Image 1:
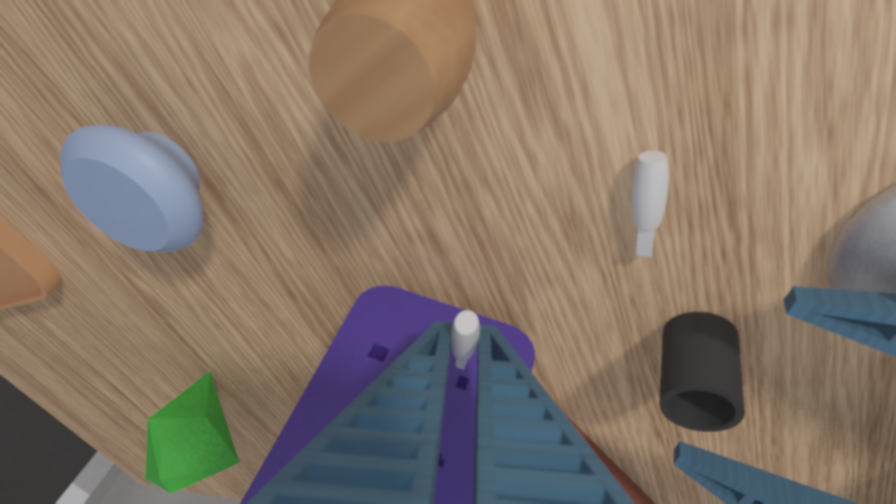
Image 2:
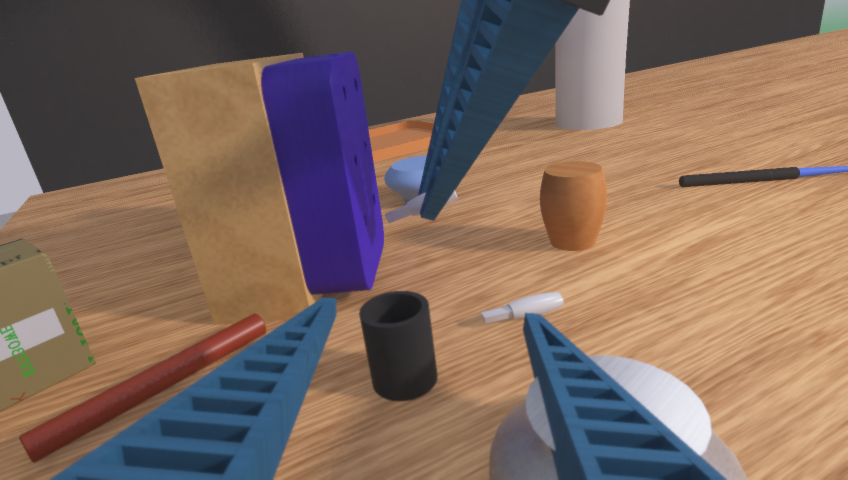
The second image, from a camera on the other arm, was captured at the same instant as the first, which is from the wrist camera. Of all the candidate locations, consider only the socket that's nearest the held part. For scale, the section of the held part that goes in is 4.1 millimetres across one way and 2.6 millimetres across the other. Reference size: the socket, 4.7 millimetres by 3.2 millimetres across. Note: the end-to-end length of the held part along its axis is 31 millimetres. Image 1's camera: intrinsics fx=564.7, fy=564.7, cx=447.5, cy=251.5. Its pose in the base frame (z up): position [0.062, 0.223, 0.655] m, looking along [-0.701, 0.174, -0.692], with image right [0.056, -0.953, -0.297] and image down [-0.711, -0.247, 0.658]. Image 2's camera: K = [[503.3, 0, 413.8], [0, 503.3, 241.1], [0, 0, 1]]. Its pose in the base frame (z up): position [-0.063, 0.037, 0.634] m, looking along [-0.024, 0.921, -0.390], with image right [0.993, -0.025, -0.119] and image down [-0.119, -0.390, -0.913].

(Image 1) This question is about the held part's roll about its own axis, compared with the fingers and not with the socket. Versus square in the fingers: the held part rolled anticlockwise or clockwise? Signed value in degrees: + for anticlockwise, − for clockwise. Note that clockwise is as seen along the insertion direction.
-15
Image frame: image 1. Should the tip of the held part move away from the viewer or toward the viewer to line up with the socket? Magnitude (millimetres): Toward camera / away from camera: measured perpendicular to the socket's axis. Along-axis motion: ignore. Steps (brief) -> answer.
Image 1: tip at (462, 362), socket at (462, 381)
Image 2: tip at (387, 218), socket at (365, 220)
Let g be the gap along the axis, d the offset away from image 1's camera, and s the offset to the right in image 1
s ≈ -1.8 mm
In image 1 it looks 5.5 mm out along the axis: 0.53 g + 0.85 d + 0.01 s = 5.5
In image 2 it looks 9.1 mm out along the axis: 0.98 g + 0.07 d - 0.17 s = 9.1
Solving: g = 8.9 mm, d = 0.9 mm
=> 0.9 mm toward
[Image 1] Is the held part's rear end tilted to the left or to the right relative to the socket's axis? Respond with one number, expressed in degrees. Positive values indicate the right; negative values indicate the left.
-3
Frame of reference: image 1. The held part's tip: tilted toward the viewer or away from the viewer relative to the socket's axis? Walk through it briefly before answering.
If it were straight, the held part would be seen about 34° from end-on
It's seen about 18° from end-on
Its rear end leans 34 - 18 = 16° toward the viewer, so its tip points away from the viewer
=> Away
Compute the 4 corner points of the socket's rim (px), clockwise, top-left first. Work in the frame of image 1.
(459, 374), (469, 377), (465, 389), (455, 386)
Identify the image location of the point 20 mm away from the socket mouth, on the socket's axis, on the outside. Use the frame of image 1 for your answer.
(473, 344)
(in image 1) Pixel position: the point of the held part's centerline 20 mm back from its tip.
(464, 338)
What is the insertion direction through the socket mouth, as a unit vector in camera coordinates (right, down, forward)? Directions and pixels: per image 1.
[-0.13, 0.69, 0.71]
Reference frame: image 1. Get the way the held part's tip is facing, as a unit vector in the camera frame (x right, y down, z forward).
[-0.01, 0.48, 0.87]
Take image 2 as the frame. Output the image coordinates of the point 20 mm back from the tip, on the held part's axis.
(429, 201)
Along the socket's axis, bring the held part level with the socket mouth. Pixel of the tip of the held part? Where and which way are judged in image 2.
(366, 220)
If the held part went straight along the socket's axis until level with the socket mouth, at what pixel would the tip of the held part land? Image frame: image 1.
(457, 377)
